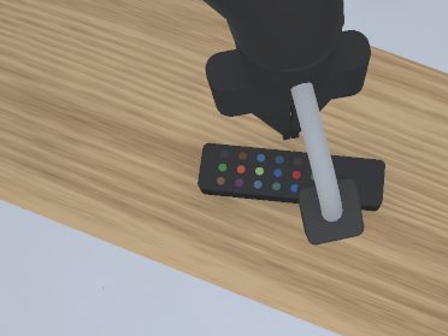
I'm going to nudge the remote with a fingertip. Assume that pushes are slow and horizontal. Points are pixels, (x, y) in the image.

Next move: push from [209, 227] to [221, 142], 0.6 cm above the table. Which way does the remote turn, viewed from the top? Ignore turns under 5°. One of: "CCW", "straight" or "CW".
CW
